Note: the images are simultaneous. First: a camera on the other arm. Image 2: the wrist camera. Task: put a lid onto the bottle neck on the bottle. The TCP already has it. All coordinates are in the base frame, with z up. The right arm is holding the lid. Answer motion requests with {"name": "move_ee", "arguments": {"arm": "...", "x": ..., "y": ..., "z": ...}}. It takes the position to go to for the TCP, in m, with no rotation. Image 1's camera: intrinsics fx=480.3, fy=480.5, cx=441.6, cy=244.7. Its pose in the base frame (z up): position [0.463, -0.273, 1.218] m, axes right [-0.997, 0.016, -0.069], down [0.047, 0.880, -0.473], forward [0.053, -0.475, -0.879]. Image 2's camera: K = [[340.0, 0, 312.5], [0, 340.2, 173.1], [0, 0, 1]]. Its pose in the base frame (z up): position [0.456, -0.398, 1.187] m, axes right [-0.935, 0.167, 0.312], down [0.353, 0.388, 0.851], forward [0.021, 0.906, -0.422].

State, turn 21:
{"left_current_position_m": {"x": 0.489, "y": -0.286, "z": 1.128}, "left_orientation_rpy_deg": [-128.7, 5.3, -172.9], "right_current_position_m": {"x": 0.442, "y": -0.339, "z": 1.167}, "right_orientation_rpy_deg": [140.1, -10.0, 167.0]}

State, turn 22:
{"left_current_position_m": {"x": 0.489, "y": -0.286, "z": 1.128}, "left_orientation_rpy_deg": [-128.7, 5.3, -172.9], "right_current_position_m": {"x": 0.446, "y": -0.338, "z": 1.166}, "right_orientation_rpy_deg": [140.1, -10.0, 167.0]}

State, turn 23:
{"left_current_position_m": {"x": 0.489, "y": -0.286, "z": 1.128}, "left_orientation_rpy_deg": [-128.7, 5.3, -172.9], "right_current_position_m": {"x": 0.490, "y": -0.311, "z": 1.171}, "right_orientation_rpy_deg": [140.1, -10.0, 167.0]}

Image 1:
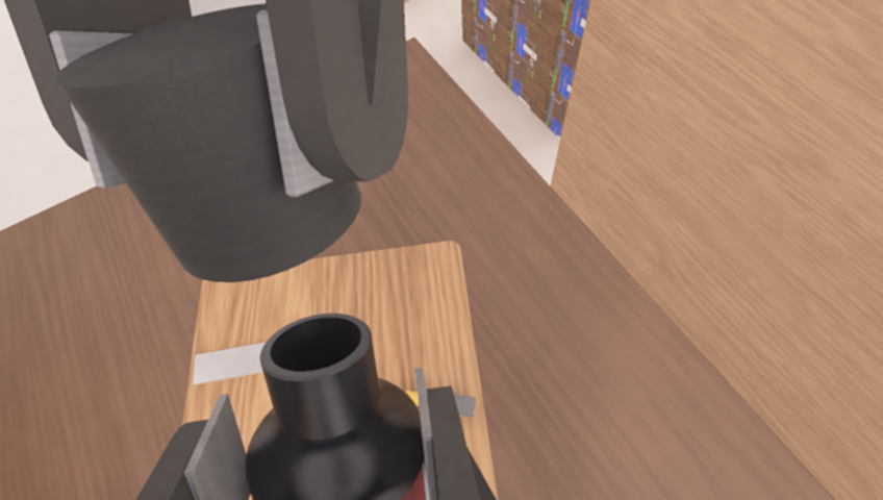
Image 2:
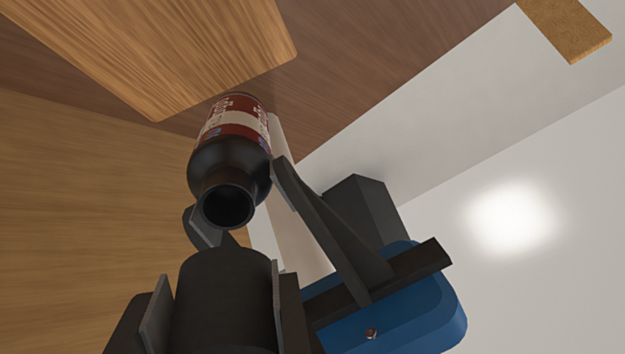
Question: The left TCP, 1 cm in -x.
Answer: {"name": "move_ee", "arguments": {"arm": "left", "x": 0.479, "y": -0.286, "z": 1.128}}
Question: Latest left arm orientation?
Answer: [-128.7, 5.3, -172.9]
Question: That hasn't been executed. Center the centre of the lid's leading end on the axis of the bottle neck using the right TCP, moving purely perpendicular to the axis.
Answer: {"name": "move_ee", "arguments": {"arm": "right", "x": 0.490, "y": -0.315, "z": 1.168}}
